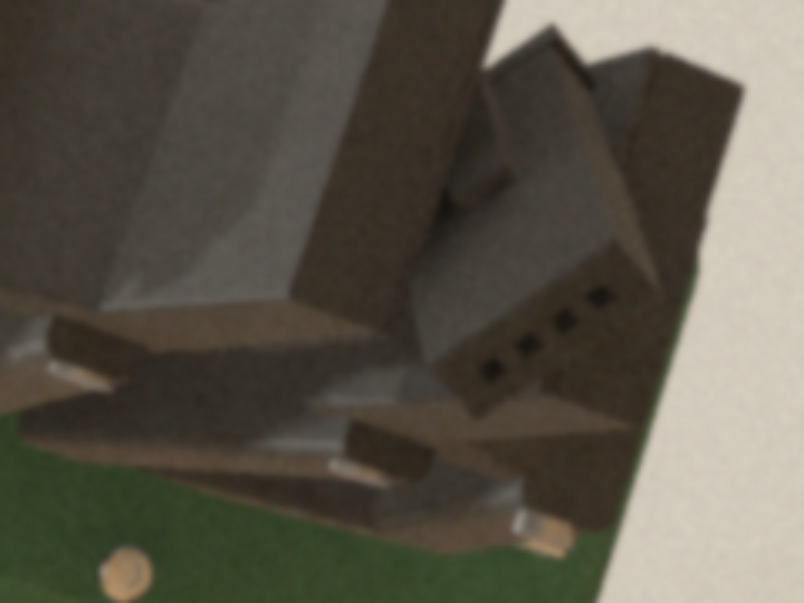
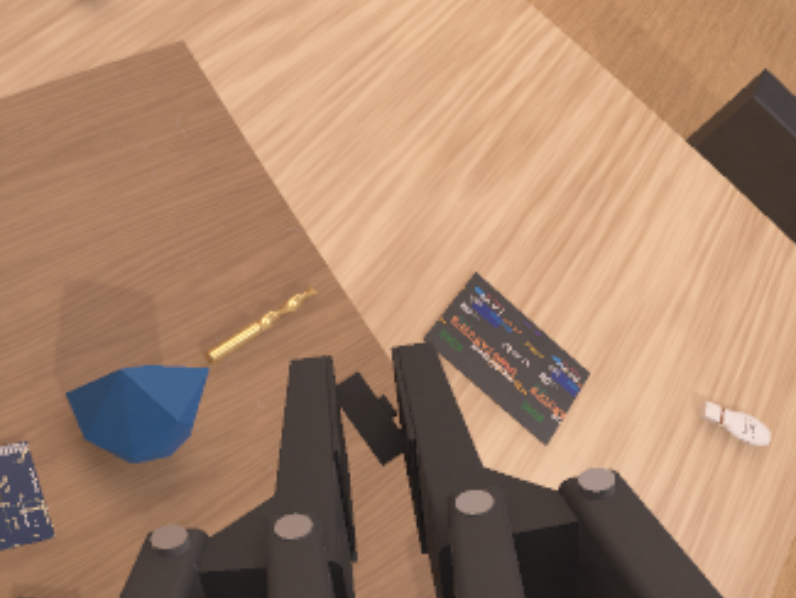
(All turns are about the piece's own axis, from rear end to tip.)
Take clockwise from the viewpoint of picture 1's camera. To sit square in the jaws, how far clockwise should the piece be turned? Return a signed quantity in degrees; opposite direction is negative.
-27

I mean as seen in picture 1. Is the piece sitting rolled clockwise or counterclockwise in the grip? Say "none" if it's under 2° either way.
clockwise

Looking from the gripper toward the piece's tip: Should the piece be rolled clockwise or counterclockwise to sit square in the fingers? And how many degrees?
27° clockwise

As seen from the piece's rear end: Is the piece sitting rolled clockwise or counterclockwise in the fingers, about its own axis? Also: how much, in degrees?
27° counterclockwise

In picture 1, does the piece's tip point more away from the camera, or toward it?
toward
